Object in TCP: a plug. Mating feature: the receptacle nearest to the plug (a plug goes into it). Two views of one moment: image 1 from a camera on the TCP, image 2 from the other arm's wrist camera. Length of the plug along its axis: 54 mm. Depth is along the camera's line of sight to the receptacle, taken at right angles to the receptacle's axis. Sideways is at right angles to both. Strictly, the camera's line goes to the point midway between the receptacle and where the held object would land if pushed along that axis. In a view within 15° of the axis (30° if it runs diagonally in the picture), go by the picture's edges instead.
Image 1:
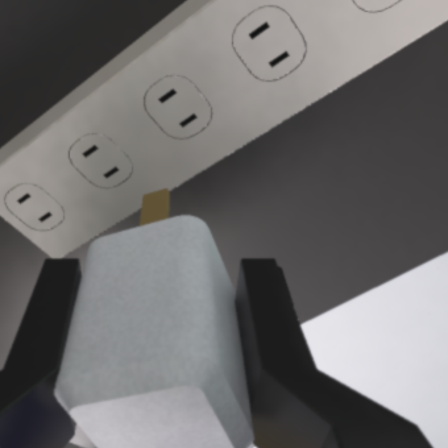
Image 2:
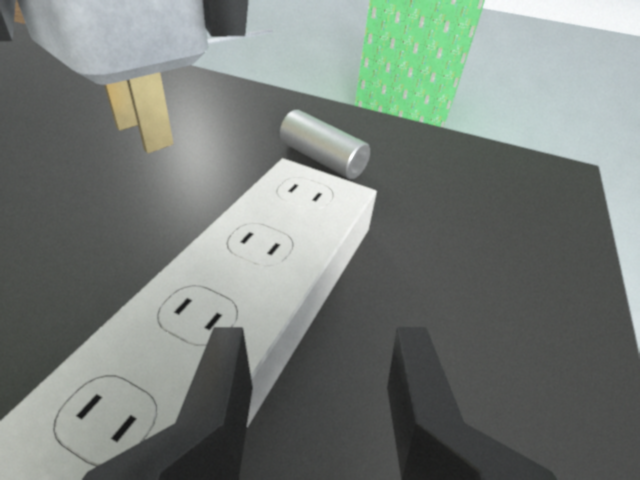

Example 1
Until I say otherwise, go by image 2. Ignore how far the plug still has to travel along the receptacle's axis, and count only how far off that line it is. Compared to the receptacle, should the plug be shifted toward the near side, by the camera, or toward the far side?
Toward the near side, 3.5 mm.
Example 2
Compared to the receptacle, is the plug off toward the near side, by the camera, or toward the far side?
Toward the far side, 3.5 mm.
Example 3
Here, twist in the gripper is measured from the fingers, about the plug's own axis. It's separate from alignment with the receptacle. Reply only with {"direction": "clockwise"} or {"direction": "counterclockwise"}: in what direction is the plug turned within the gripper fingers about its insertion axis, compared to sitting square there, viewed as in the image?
{"direction": "counterclockwise"}
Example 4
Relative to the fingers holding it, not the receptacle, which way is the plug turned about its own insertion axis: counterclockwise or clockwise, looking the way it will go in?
Counterclockwise
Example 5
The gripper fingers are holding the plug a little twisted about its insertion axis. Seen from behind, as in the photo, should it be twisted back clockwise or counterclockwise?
Clockwise
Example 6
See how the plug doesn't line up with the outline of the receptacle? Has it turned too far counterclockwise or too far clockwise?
clockwise
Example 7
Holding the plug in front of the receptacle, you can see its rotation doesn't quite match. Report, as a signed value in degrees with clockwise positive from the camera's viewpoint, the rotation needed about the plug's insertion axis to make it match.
-18 degrees
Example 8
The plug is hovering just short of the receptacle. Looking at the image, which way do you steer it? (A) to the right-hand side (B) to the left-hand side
A
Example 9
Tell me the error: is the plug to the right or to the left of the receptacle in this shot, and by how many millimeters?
To the left, 2.5 millimeters
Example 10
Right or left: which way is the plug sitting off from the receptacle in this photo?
left
